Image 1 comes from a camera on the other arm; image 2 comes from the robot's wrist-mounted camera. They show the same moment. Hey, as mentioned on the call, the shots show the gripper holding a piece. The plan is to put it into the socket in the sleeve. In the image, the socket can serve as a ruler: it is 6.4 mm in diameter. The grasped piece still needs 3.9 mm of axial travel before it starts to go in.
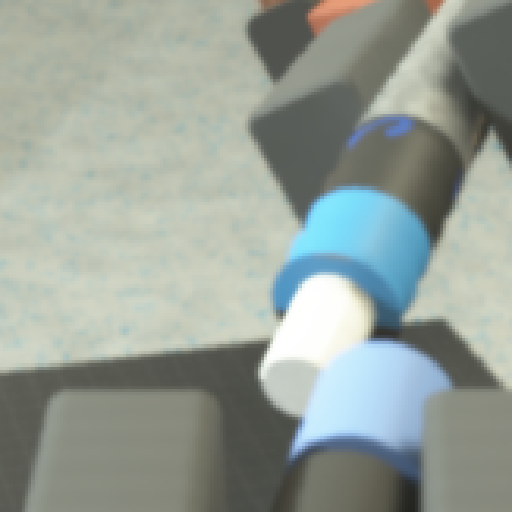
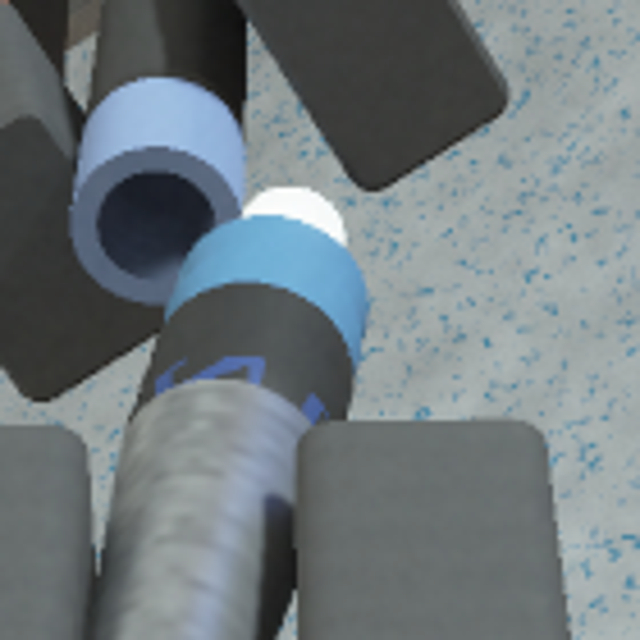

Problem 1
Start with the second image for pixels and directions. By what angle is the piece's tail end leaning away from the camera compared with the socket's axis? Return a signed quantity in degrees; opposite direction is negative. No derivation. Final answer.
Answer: -1
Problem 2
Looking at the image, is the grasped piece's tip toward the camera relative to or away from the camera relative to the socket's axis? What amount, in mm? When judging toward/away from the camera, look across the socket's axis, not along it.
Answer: toward, 1.6 mm
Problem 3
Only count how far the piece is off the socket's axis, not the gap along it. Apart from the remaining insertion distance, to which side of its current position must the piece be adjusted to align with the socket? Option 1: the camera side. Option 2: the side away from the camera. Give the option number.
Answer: 2
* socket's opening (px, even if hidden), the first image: (387, 401)
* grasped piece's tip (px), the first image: (299, 386)
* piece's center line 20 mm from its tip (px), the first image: (380, 217)
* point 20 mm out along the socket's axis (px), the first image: (438, 239)
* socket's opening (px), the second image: (156, 226)
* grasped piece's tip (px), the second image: (291, 234)
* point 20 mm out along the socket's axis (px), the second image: (141, 400)
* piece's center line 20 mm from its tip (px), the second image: (243, 406)
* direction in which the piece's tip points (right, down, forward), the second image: [0.11, -0.46, 0.88]
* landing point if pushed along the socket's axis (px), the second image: (291, 203)
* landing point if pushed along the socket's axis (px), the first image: (285, 421)
